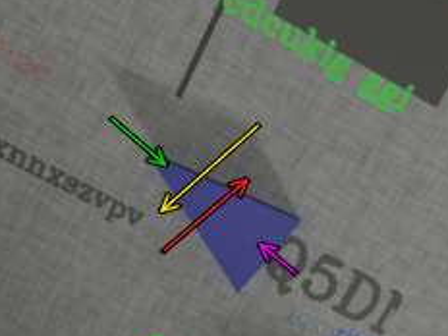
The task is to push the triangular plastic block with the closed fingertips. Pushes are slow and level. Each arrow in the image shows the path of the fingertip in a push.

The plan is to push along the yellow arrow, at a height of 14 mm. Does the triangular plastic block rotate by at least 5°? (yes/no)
yes
